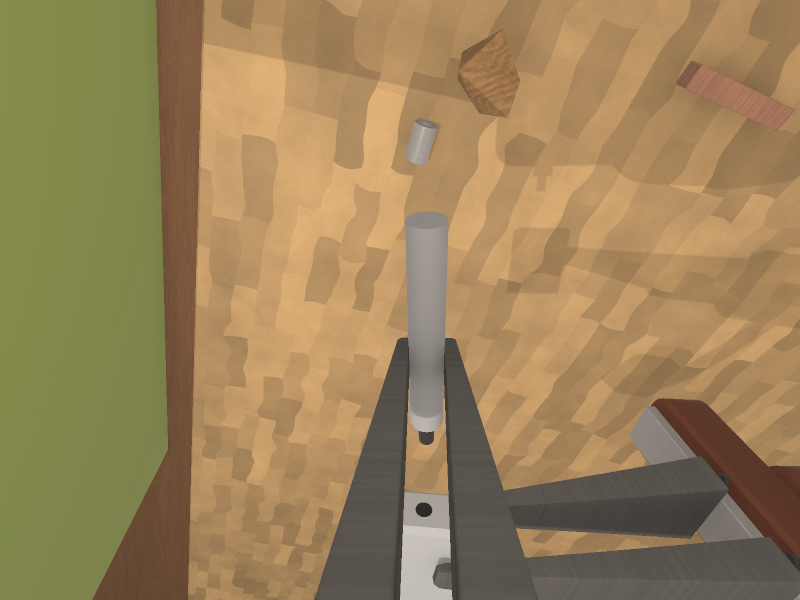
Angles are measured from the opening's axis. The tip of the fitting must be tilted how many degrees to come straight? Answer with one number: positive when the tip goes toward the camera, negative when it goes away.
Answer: +4°

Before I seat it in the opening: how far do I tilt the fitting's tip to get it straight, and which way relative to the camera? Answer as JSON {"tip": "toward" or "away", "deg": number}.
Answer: {"tip": "toward", "deg": 4}

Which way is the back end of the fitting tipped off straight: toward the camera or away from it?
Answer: The back end is tipped toward the camera.

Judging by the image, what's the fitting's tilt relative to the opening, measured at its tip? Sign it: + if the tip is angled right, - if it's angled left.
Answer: 2°

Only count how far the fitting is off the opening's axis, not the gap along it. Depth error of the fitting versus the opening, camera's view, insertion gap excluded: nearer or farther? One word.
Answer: farther
